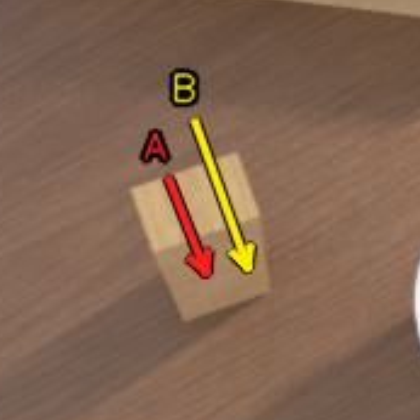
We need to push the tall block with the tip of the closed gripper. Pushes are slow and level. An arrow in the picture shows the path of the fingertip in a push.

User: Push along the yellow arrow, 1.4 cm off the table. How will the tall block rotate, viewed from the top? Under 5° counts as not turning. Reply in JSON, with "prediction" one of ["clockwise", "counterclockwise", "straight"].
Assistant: {"prediction": "clockwise"}

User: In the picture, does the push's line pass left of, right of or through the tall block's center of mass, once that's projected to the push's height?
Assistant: Right of it

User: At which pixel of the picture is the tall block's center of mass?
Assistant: (208, 245)

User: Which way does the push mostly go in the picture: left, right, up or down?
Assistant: down
